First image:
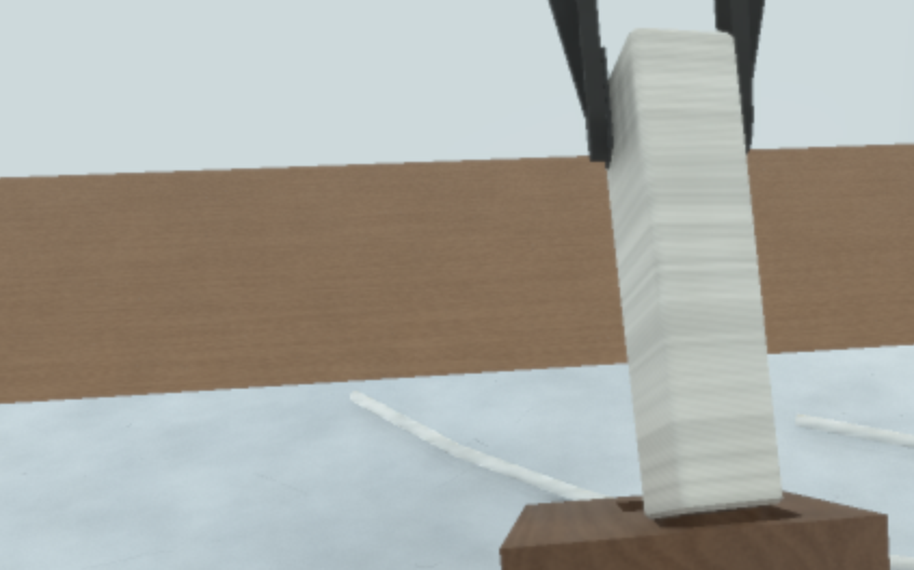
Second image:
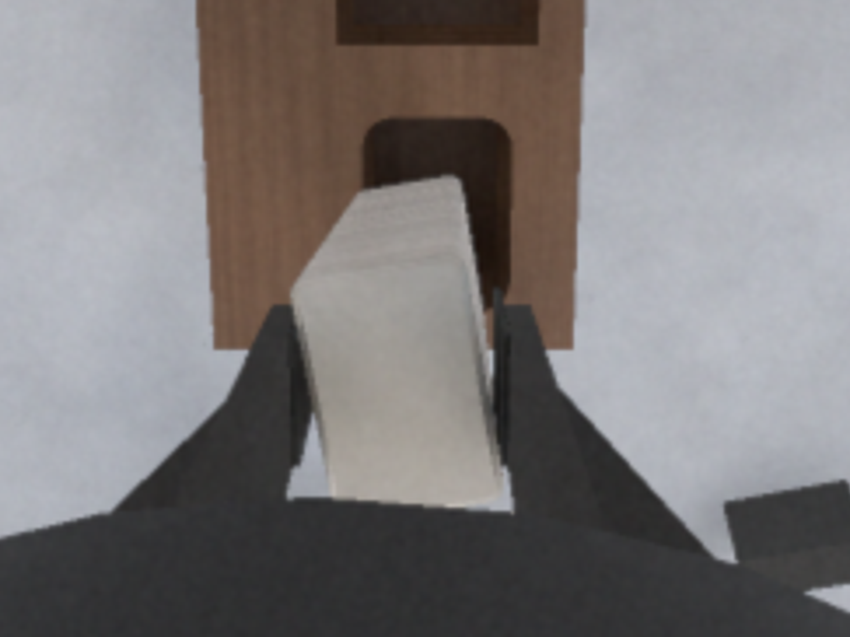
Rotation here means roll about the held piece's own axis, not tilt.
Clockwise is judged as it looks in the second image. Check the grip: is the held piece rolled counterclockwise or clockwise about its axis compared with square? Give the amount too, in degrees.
10° counterclockwise

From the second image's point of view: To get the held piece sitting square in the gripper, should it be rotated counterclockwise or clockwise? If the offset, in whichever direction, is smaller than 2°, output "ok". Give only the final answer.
clockwise

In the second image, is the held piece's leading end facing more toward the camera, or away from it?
away
